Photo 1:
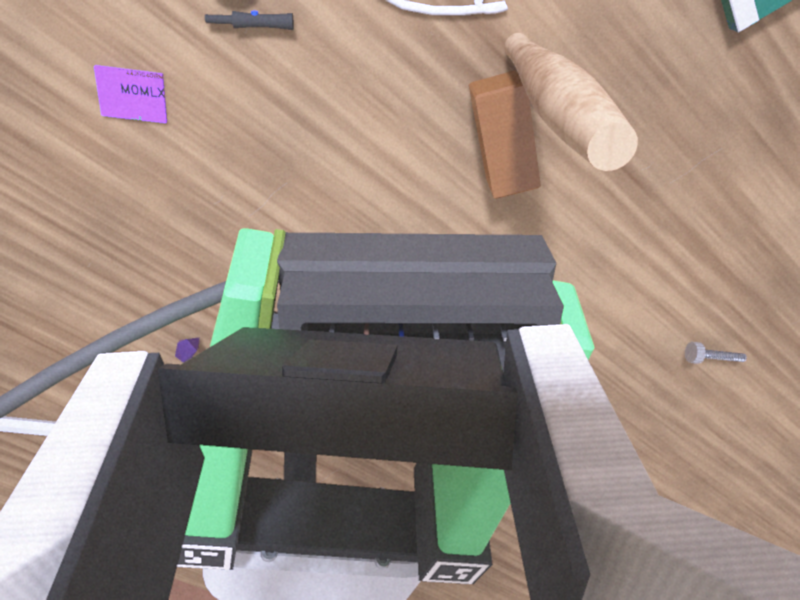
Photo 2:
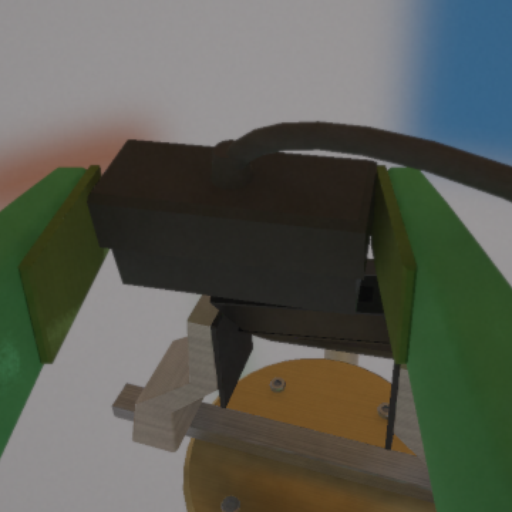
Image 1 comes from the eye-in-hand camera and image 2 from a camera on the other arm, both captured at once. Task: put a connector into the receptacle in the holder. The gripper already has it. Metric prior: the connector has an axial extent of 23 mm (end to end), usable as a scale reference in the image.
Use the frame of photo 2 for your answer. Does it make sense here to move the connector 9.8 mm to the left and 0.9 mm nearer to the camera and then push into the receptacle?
Not yet. Tilt the connector's back end 15° to the left and 19° nearer to the camera, pivoting on its leading end. Then make that move, and slide it straight in.

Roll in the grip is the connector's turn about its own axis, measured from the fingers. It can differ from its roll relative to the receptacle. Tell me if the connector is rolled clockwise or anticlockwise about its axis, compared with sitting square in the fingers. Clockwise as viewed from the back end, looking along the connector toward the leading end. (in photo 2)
clockwise

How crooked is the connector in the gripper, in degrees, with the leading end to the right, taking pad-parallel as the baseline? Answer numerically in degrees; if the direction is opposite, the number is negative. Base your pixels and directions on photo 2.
-7
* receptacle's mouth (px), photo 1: (419, 344)
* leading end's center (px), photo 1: (365, 361)
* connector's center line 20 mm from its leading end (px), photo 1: (337, 408)
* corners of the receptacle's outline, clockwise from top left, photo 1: (300, 322), (539, 323), (531, 365), (303, 365)
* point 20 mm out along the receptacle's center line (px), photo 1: (428, 431)
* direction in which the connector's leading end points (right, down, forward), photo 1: [0.10, -0.18, 0.98]
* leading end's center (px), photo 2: (295, 289)
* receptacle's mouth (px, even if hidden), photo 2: (245, 268)
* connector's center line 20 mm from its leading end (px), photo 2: (317, 317)
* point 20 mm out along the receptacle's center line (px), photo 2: (254, 330)
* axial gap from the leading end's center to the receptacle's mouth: 9.3 mm
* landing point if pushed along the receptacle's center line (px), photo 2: (293, 259)
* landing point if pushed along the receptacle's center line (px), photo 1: (366, 325)

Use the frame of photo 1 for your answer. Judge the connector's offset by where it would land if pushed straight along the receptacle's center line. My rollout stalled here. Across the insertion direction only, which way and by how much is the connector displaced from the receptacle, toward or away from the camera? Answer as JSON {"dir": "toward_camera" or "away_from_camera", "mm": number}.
{"dir": "toward_camera", "mm": 4.4}

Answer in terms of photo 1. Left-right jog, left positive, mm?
-8.8 mm

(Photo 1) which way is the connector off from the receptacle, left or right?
left
